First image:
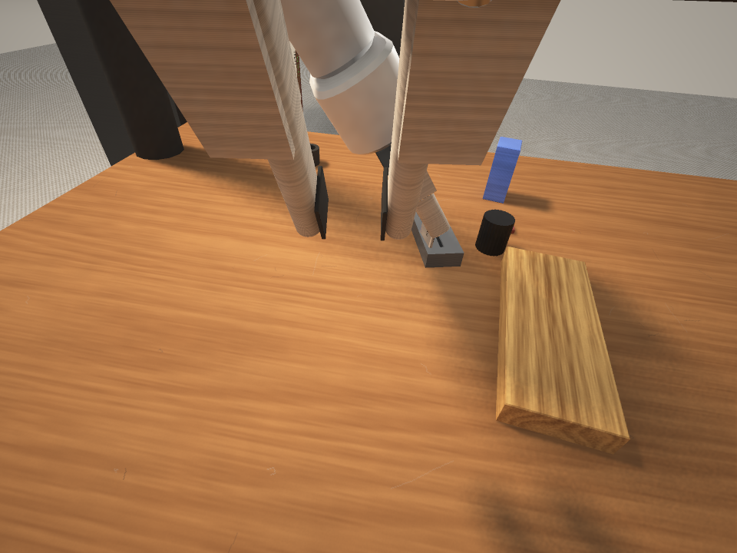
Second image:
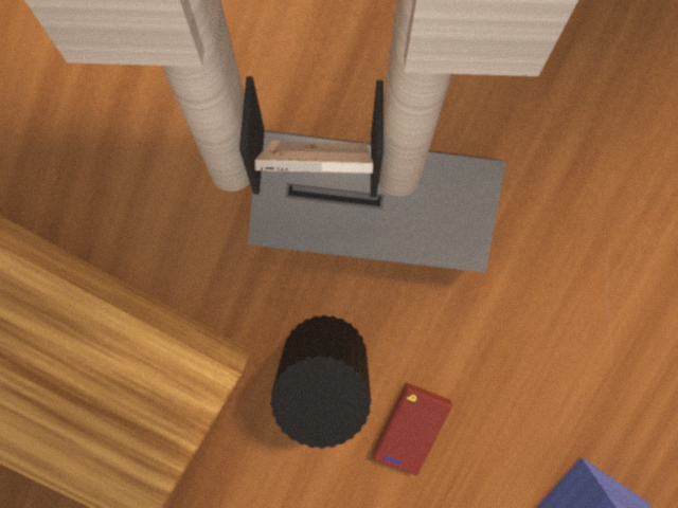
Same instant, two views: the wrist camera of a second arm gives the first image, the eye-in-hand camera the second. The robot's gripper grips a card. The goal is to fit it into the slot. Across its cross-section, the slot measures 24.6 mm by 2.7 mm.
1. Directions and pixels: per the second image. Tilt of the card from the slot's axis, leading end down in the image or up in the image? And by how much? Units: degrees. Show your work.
Leading end at x=318, y=145
30 mm back along its center line: x=314, y=165
If it were straight, that would be at x=311, y=152
The difference has a component of 12.5 px down in the image
At about 4.9 px/mm, that's 12.5 / 4.9 = 2.6 mm
Its back end leans asin(2.6 / 30) = 5° that way, so its leading end points up in the image
=> 5 degrees up
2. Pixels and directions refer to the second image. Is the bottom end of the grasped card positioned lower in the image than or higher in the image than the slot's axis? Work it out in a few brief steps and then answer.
Leading end at x=318, y=145, slot at x=334, y=196
Gap along the axis ≈ 2.4 mm
Pushed straight in, it lands at x=319, y=145
Its miss has a component of 50.8 px up in the image
Scale that way ≈ 3.83 px/mm
Offset = 50.8 / 3.83 = 13.3 mm
=> Higher
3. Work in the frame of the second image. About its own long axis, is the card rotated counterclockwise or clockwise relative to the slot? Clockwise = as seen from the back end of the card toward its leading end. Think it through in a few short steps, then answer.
Across its leading end, its midline runs from x=271, y=144 to x=365, y=147
Matched to the slot, that would run from x=271, y=140 to x=365, y=151
So it's rolled about 5° counterclockwise
=> Counterclockwise
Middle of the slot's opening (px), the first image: x=438, y=237
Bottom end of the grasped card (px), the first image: x=425, y=239
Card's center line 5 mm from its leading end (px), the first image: x=426, y=234
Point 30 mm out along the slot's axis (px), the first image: x=444, y=206
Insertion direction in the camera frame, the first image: [-0.05, 0.75, 0.65]
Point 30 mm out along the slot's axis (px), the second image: x=332, y=214
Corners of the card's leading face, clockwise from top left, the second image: x=271, y=140, x=365, y=143, x=365, y=151, x=271, y=148
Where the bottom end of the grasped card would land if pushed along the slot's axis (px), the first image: x=425, y=242
